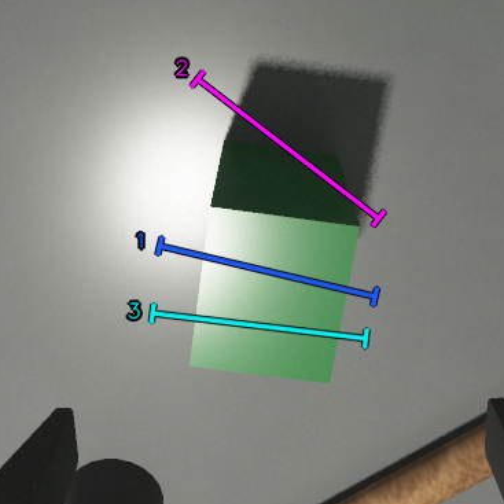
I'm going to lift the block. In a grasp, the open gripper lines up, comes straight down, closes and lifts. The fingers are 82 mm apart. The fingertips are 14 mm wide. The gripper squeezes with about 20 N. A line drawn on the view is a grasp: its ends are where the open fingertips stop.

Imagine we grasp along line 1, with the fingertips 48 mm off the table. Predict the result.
It's held firmly, and lifts cleanly.
